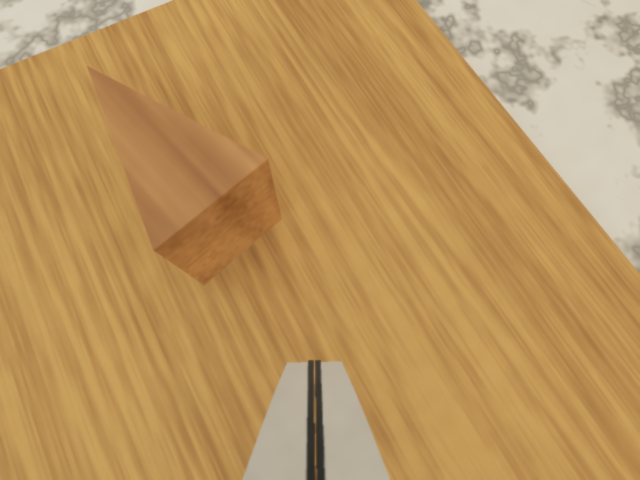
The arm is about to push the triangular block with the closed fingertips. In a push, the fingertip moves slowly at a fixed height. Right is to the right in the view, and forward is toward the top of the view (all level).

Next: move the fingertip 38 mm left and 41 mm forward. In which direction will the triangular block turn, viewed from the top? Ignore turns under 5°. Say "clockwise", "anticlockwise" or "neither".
clockwise

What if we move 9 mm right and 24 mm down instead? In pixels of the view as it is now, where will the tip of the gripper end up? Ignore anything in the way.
[343, 378]
